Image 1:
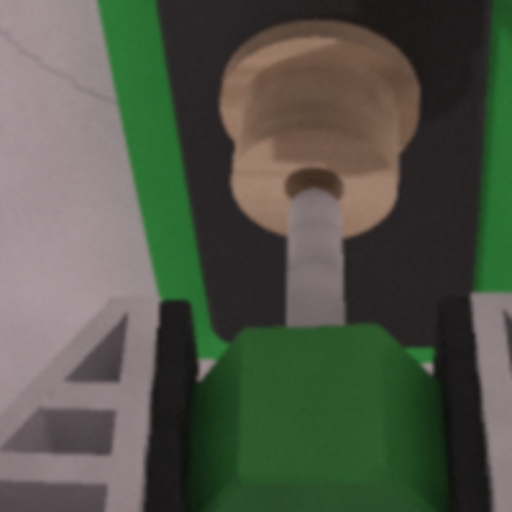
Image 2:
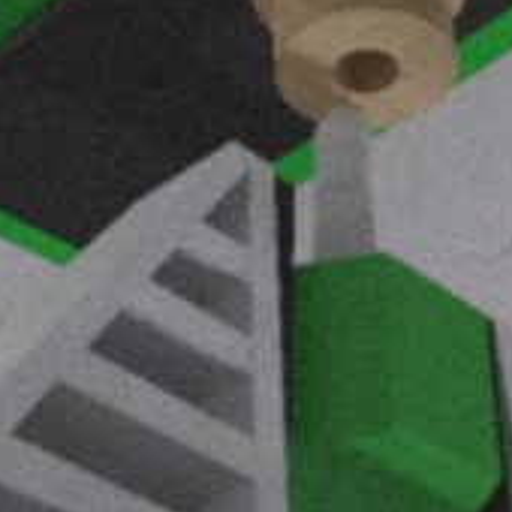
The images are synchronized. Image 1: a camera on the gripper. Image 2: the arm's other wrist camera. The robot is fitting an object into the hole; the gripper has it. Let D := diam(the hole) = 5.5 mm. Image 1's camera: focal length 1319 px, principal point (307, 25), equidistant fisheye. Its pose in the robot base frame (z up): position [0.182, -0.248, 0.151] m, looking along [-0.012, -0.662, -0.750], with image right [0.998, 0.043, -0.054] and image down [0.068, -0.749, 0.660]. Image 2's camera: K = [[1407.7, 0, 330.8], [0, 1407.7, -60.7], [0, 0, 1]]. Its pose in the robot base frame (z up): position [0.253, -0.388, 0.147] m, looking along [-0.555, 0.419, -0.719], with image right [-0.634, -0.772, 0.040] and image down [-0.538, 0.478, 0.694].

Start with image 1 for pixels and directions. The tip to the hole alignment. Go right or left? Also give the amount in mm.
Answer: 0.0 mm
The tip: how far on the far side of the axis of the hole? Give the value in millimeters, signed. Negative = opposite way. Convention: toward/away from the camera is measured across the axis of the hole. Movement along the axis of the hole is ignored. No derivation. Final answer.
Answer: -2.6
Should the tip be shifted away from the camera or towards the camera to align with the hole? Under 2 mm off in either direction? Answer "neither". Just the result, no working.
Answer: Away
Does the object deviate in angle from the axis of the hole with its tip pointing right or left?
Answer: Left
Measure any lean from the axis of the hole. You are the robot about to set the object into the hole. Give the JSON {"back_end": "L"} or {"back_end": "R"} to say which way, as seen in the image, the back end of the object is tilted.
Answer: {"back_end": "R"}
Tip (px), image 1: (314, 195)
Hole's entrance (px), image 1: (314, 187)
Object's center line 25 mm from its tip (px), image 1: (316, 445)
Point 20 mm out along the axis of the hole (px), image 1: (301, 373)
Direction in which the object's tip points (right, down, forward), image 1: [0.00, -0.66, 0.75]
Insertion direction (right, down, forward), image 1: [0.05, -0.66, 0.75]
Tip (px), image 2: (343, 115)
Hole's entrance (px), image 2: (366, 71)
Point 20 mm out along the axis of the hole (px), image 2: (382, 285)
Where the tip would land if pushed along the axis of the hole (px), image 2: (341, 85)
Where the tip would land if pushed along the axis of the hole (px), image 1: (316, 168)
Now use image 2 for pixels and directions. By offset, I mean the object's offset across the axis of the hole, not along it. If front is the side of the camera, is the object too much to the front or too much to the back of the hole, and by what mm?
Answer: Too much to the back, 1.5 mm.
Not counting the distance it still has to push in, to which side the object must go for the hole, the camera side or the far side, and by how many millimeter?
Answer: To the camera side, 1.5 mm.
